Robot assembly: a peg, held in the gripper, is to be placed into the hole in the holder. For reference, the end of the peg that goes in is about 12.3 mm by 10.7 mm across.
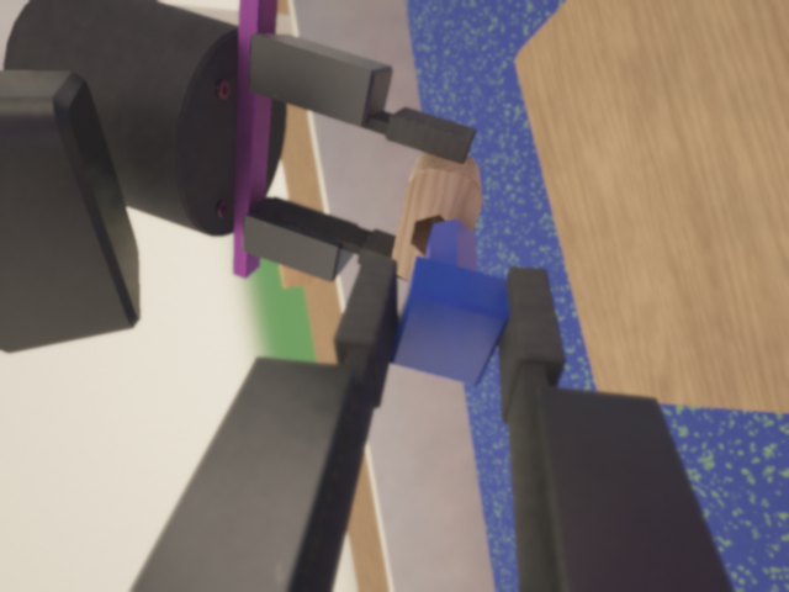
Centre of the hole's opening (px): [433, 237]
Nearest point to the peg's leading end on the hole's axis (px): [433, 241]
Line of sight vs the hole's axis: 24.2 deg
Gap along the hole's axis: 2.5 mm
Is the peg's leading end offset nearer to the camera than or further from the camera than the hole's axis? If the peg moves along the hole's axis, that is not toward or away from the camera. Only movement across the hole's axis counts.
Nearer
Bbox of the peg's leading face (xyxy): [428, 218, 473, 259]
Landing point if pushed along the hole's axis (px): [450, 235]
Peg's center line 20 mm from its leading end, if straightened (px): [448, 277]
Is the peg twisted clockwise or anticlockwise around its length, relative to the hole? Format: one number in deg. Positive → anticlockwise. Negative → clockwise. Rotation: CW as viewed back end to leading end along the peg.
-2.2
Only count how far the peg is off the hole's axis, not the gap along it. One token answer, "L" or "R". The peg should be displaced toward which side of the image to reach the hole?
L
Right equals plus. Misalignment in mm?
4.4 mm
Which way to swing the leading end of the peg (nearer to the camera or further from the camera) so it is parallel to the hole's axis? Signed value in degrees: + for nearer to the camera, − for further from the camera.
0.0
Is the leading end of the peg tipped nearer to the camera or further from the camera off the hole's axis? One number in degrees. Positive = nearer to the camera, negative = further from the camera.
0.0
